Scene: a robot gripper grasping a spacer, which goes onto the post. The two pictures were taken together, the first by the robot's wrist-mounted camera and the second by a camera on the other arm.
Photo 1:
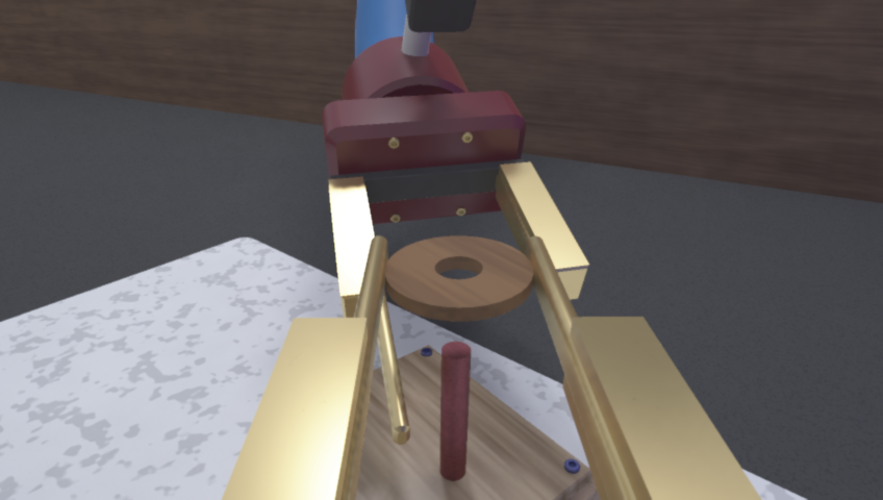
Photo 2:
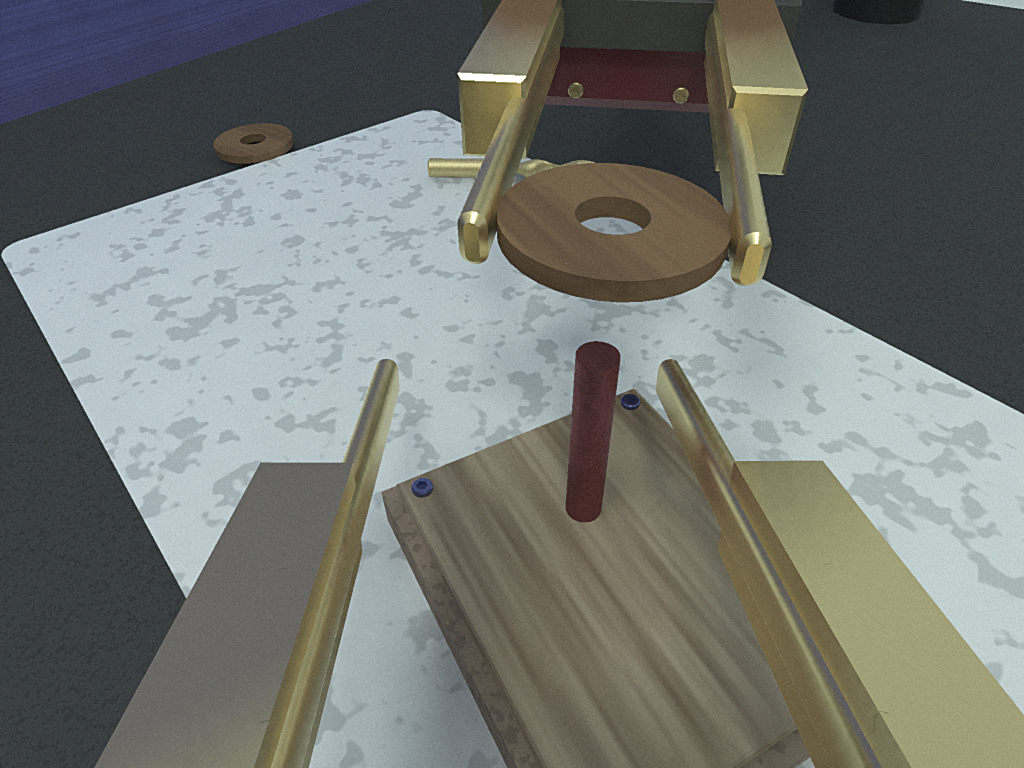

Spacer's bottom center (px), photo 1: (458, 280)
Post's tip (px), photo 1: (456, 350)
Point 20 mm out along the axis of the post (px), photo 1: (457, 295)
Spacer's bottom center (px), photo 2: (610, 236)
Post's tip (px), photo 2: (598, 355)
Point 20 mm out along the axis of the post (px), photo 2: (605, 276)
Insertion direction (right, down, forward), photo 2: [0.01, 0.72, 0.69]
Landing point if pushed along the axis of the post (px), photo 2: (599, 345)
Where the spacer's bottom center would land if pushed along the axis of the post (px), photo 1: (456, 356)
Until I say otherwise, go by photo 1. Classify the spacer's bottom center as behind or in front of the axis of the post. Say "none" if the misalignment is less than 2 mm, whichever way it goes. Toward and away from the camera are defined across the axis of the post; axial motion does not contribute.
In front
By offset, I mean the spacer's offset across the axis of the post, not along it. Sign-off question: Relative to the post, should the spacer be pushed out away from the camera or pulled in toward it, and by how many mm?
Out away from the camera, 3.2 mm
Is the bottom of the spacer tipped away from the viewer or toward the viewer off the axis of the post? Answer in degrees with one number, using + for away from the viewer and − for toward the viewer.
1
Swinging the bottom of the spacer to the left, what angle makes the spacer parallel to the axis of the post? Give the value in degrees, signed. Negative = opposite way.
1
